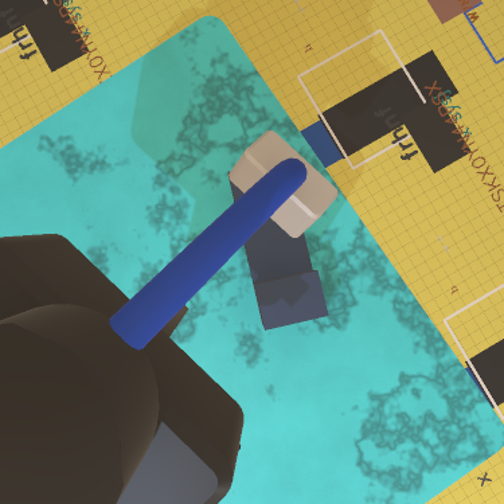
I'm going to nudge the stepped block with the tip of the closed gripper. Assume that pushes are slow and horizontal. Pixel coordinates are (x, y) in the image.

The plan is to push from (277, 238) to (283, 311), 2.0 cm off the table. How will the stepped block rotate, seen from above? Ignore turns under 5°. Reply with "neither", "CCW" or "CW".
neither
